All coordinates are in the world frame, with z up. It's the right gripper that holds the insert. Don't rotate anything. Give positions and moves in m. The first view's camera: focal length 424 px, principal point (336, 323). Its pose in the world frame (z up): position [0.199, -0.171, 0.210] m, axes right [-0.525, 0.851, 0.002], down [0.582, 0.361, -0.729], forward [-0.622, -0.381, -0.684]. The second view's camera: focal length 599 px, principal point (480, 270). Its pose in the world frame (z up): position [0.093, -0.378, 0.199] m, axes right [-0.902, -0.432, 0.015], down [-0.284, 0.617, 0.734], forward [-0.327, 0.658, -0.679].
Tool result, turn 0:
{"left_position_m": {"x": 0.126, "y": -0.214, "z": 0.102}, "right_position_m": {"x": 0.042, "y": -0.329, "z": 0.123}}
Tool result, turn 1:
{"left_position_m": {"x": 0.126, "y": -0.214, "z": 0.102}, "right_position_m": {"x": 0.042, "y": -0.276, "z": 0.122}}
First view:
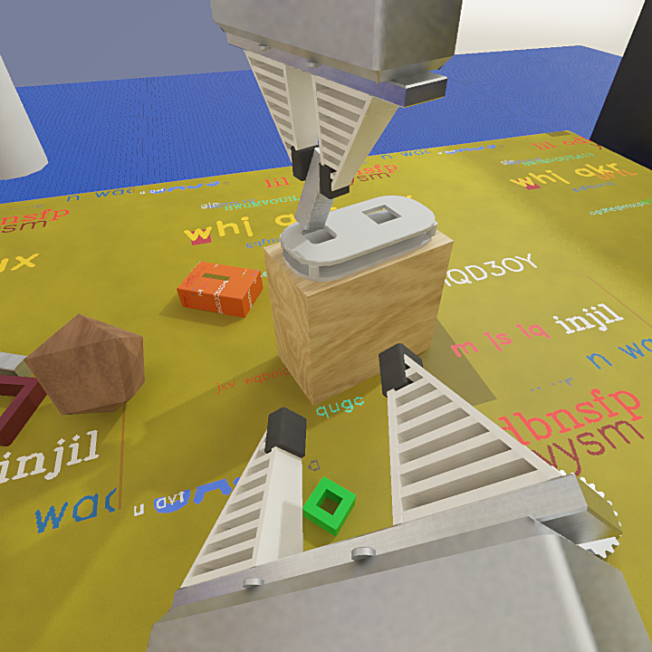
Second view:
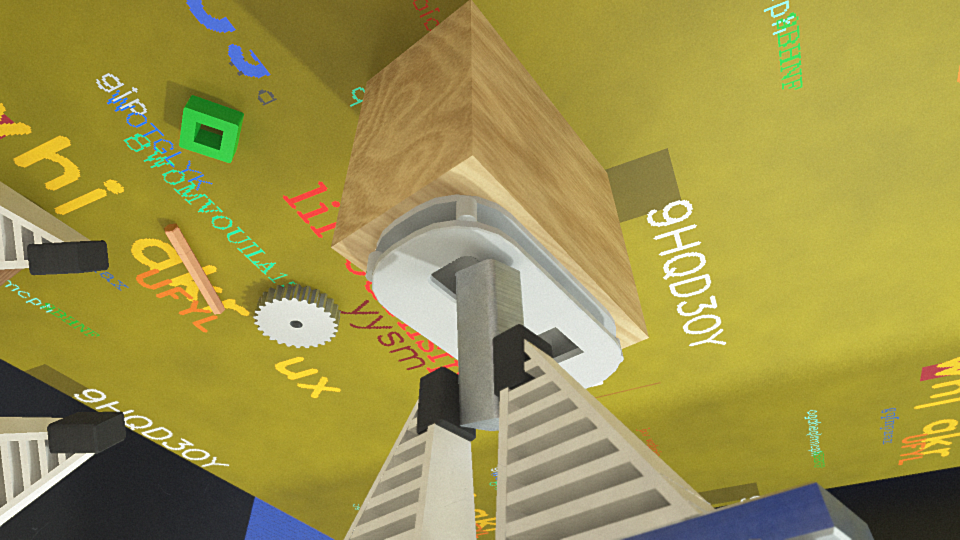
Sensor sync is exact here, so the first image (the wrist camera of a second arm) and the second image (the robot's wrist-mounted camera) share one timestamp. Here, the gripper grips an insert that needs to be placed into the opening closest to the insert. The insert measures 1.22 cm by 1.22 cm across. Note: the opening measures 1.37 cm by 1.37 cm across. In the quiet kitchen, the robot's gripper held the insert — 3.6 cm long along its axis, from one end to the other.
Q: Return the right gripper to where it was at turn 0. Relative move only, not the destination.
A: {"x": 0.000, "y": -0.053, "z": 0.001}
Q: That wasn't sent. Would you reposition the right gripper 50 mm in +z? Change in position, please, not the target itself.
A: {"x": 0.000, "y": 0.000, "z": 0.050}
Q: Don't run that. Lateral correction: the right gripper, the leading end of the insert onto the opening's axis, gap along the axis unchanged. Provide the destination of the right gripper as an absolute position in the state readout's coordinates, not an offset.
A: {"x": 0.045, "y": -0.268, "z": 0.122}
